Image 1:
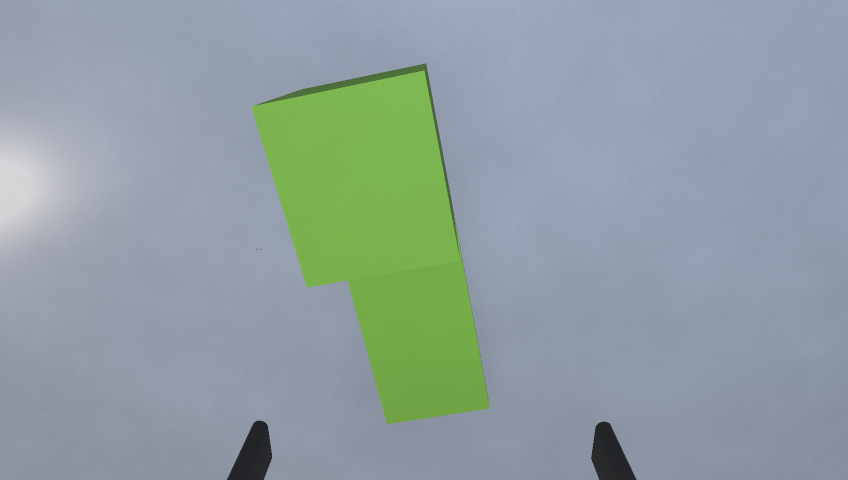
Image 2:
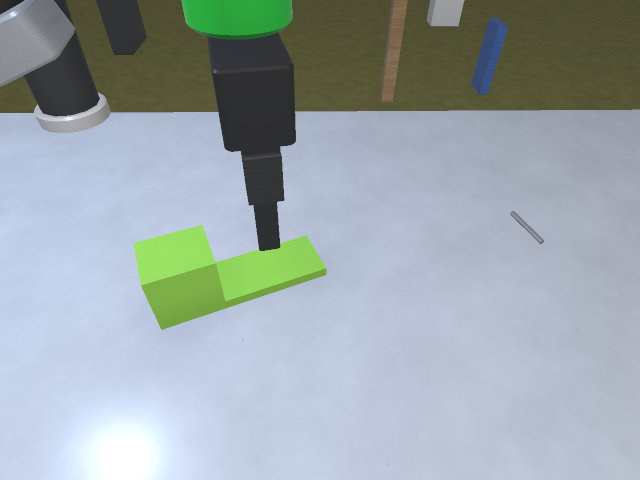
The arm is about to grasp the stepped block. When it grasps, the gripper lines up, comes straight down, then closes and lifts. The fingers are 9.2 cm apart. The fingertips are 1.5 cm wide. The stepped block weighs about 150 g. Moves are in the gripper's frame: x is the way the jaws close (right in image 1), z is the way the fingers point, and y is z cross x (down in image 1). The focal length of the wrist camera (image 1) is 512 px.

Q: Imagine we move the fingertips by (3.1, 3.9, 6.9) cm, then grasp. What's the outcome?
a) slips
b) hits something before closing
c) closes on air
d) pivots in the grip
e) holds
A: b
